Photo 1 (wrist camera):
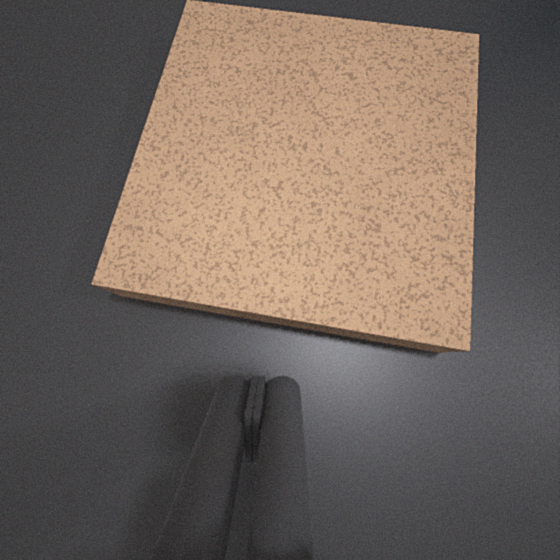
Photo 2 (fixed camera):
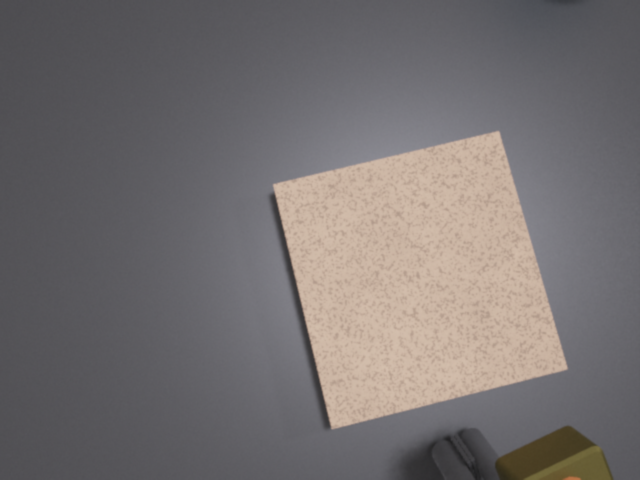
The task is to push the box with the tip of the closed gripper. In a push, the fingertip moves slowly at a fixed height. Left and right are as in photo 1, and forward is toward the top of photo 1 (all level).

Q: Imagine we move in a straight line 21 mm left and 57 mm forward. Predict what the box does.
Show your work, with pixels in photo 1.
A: The push goes from (259, 395) to (212, 255).
In photo 1, it goes mostly up.
The center of mass is at (303, 162).
The push's line passes left of the center of mass.
Pushing up, left of the center of mass, turns it clockwise.
Answer: It slides, and turns clockwise by about 15° (seen from above).

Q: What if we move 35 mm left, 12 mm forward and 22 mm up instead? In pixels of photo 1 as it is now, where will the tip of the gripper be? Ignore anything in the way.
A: (148, 363)

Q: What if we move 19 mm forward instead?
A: (259, 344)

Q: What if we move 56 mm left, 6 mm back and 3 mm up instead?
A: (107, 412)

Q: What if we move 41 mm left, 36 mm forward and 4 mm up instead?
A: (157, 302)

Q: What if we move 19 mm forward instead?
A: (259, 344)
